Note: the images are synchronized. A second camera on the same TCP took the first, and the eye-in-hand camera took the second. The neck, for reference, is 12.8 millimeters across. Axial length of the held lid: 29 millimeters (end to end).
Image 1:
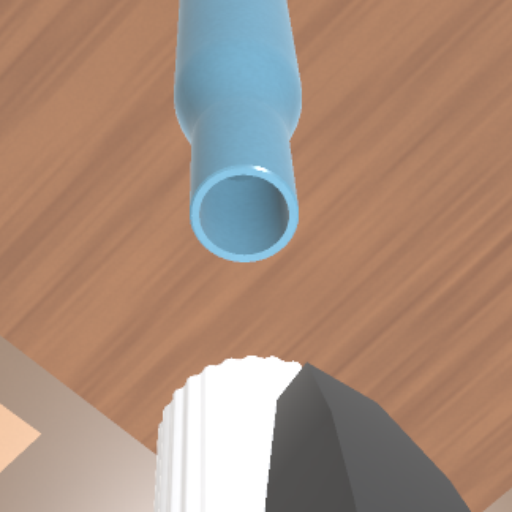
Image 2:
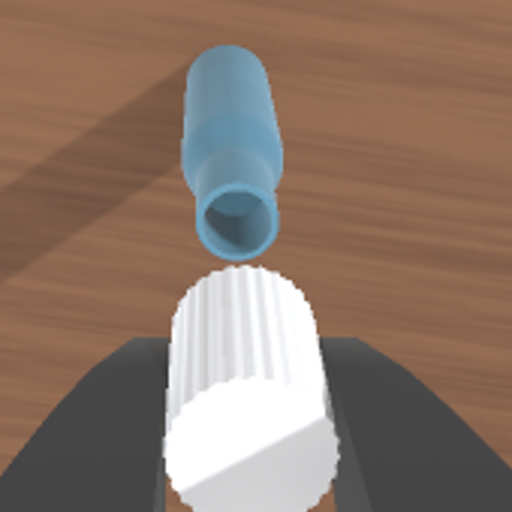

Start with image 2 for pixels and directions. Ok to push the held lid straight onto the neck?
Yes. It's lined up and straight, so push it straight on.
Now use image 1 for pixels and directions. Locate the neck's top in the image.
[244, 215]
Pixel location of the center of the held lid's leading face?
[257, 441]
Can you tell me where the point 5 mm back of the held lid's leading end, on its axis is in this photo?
[260, 483]
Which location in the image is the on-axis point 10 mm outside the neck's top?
[246, 262]
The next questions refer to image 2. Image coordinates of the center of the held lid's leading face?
[243, 331]
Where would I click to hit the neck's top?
[237, 223]
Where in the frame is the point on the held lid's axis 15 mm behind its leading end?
[247, 390]
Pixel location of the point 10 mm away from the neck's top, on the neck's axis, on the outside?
[239, 246]
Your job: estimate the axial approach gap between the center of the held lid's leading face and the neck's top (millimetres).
38.4
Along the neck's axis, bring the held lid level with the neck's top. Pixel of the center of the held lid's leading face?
[235, 223]
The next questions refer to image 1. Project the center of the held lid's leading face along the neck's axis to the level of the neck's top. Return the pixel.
[244, 213]
